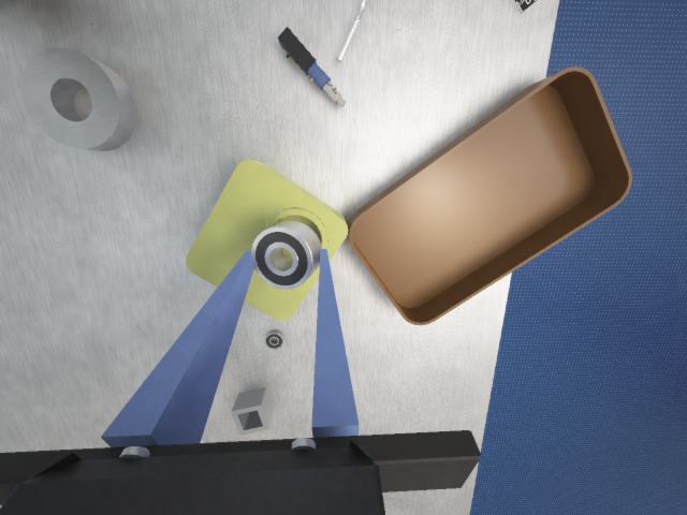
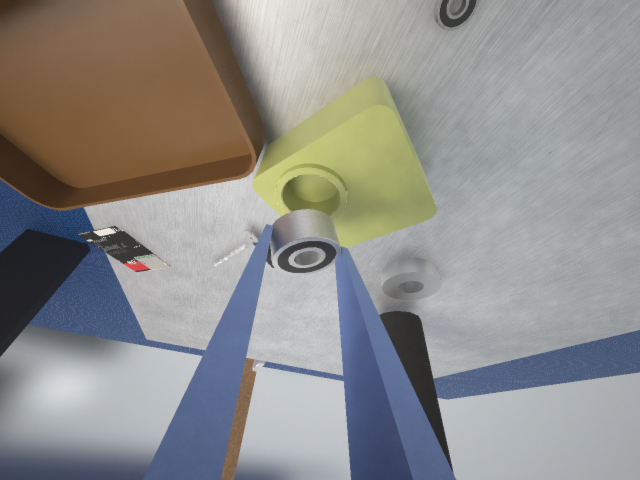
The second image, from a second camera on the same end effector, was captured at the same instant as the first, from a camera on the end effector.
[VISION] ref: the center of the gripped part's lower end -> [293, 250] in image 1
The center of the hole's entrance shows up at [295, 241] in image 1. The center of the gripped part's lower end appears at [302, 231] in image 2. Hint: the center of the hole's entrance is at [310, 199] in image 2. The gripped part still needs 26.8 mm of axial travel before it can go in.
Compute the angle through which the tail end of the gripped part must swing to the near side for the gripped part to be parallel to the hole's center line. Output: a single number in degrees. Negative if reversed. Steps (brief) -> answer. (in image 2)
Leading end at [302, 231]
10 mm back along its center line: [305, 246]
If it were straight, that would be at [299, 246]
The difference has a component of 0.4 px to the far side
At about 1.19 px/mm, that's 0.4 / 1.19 = 0.3 mm
Its tail end leans asin(0.3 / 10) = 2° that way, so its leading end points to the near side
Answer: 2
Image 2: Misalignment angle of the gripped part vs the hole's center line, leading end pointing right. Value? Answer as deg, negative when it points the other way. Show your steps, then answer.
Leading end at [302, 231]
10 mm back along its center line: [305, 246]
If it were straight, that would be at [299, 246]
The difference has a component of 5.2 px right
At about 1.95 px/mm, that's 5.2 / 1.95 = 2.7 mm
Its tail end leans asin(2.7 / 10) = 16° that way, so its leading end points left
Answer: -16
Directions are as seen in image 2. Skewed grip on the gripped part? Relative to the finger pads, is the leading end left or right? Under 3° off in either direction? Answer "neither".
left
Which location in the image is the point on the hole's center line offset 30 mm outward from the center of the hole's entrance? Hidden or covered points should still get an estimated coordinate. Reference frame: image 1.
[289, 252]
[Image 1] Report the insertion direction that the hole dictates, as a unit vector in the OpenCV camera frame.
[-0.04, -0.26, 0.97]
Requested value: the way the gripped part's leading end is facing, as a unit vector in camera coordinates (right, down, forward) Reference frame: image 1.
[0.23, -0.27, 0.93]
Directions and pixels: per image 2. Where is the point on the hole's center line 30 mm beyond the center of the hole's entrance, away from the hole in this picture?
[305, 236]
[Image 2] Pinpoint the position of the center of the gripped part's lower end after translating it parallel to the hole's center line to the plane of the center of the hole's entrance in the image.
[307, 198]
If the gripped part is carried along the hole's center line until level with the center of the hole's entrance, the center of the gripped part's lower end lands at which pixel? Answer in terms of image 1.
[298, 240]
